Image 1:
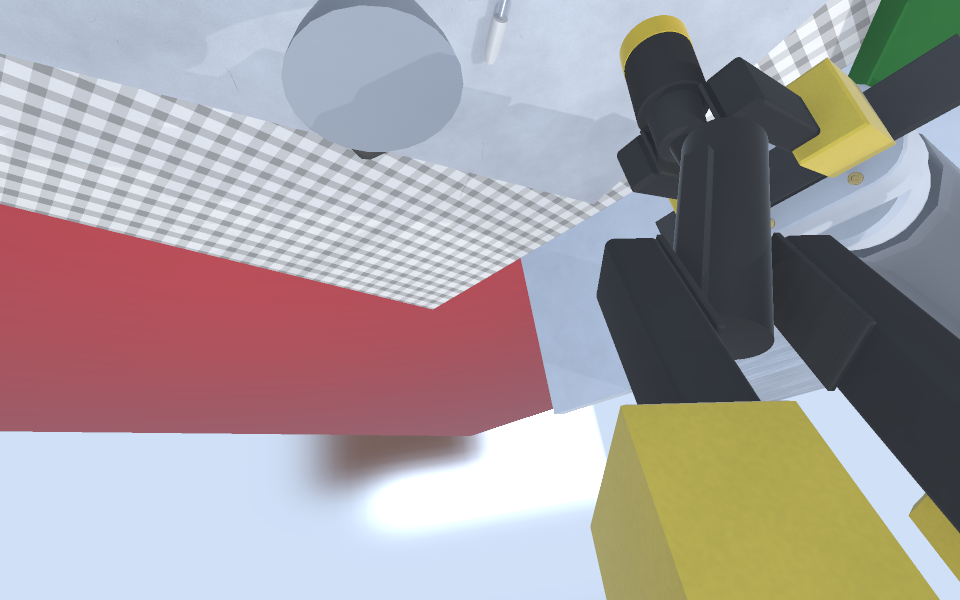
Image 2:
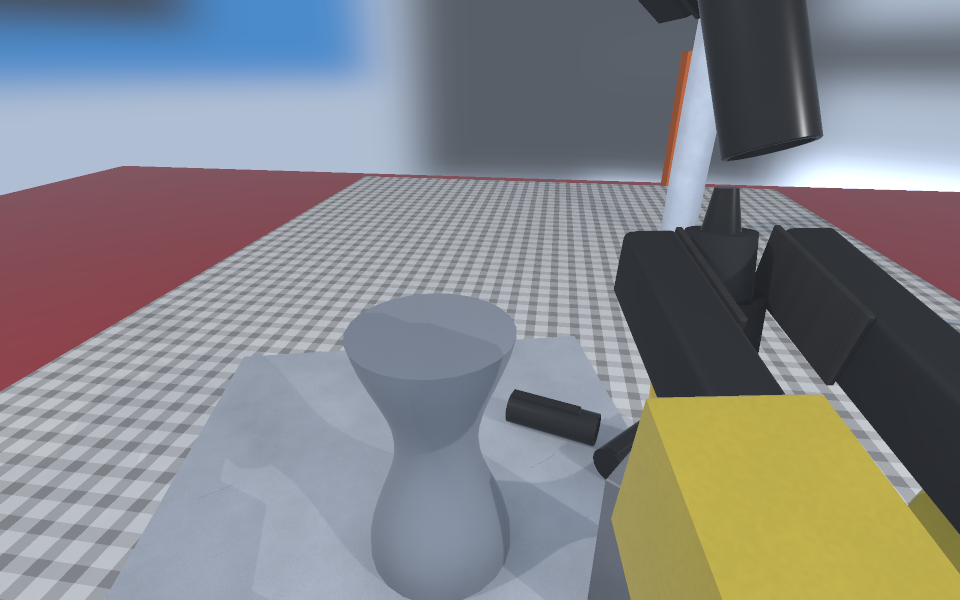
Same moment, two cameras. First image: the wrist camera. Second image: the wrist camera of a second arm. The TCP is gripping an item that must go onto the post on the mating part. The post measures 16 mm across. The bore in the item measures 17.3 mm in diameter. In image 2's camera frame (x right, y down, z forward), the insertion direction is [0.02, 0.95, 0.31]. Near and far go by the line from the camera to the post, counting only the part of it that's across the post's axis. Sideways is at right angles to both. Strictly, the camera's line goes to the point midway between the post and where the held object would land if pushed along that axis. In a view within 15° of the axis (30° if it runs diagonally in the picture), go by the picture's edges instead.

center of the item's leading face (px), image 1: (723, 147)
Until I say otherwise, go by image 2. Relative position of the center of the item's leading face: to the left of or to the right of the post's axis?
right
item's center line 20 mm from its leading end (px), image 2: (757, 56)
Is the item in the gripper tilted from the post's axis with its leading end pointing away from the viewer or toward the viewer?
toward
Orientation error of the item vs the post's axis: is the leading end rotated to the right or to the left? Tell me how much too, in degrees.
15 degrees right
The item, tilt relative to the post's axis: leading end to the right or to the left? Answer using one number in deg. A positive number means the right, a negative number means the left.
+15
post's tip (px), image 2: (726, 187)
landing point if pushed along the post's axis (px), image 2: (764, 183)
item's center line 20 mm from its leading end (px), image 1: (721, 209)
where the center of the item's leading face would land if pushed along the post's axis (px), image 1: (715, 127)
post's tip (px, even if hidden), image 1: (691, 167)
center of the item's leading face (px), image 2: (769, 149)
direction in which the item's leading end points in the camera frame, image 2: [0.19, 0.98, 0.08]
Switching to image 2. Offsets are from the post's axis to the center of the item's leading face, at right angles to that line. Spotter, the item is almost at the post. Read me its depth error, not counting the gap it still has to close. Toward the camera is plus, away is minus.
-12.4 mm
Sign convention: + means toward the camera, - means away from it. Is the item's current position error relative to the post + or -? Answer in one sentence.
The error is -.
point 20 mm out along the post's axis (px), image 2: (741, 82)
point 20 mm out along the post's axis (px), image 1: (709, 224)
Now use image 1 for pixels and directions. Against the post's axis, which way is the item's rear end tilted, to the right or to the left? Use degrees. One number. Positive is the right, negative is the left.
-14
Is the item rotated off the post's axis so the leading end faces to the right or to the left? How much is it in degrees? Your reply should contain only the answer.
14 degrees right
